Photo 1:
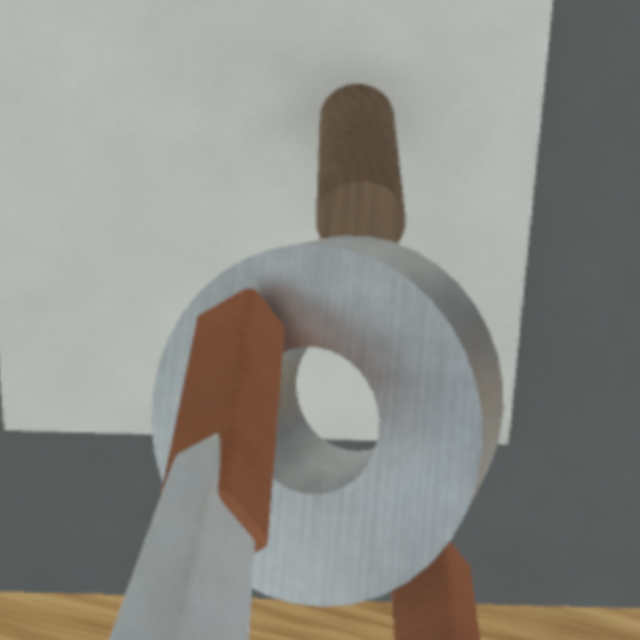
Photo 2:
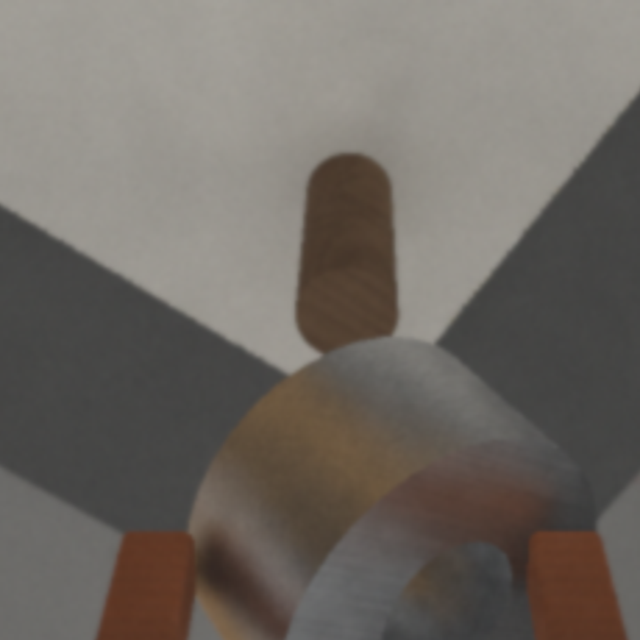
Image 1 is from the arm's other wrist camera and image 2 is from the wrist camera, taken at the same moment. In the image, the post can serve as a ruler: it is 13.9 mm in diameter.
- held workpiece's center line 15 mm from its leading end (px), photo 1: x=320, y=412
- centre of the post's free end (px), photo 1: x=360, y=221
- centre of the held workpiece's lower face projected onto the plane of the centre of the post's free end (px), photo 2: x=347, y=304
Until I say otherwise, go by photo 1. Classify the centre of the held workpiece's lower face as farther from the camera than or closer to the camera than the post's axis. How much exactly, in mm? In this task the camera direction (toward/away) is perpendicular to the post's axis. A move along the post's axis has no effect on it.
farther, 1 mm
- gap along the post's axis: 38 mm
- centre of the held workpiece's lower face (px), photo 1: x=354, y=387
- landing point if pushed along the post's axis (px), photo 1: x=351, y=226
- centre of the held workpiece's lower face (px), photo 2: x=343, y=490
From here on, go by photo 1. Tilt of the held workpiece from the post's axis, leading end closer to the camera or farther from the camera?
farther
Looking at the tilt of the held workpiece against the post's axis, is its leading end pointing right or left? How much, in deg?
right, 14°
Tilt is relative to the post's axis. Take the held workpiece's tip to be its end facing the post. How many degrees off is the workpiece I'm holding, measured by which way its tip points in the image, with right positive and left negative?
14°
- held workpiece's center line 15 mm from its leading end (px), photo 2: x=424, y=583
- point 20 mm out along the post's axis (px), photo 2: x=344, y=404
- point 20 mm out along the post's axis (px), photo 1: x=363, y=297
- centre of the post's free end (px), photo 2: x=346, y=314
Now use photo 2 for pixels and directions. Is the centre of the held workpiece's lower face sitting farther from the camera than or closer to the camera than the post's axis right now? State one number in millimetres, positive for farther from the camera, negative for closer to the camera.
-2
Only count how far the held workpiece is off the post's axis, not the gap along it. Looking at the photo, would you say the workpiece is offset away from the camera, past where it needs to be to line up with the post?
No
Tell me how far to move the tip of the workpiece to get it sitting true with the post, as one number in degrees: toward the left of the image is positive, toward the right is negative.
-31°
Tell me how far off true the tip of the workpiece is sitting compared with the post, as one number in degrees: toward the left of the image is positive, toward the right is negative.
31°
